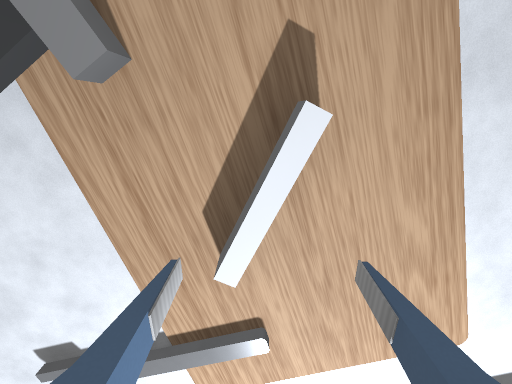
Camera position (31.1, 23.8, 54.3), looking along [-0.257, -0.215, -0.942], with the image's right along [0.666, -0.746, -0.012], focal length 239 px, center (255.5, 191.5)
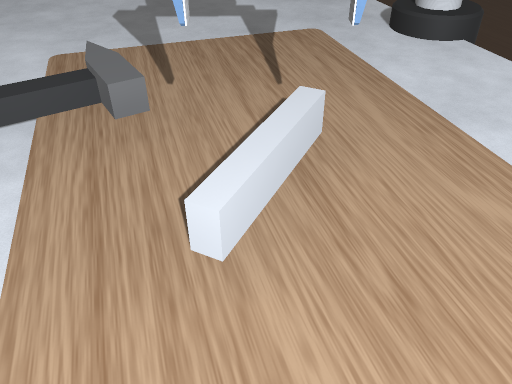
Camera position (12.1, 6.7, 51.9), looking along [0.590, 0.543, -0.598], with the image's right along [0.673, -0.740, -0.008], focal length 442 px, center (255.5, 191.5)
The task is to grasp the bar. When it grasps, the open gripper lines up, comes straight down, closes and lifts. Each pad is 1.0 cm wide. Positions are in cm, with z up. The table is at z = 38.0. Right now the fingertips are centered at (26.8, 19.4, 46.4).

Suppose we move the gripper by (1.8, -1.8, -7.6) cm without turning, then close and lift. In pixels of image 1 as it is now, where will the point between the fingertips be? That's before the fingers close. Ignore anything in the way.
(301, 197)

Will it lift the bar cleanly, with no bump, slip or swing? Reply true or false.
false

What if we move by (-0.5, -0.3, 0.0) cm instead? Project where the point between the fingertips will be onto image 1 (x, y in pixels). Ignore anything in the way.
(265, 280)

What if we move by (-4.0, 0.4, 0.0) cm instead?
(200, 320)

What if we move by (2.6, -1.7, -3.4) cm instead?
(324, 213)

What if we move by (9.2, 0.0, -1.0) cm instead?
(453, 81)

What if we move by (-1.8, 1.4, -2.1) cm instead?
(220, 248)

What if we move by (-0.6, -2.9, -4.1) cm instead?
(295, 258)

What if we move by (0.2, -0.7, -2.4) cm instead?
(280, 244)

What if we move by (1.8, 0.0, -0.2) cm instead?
(300, 236)
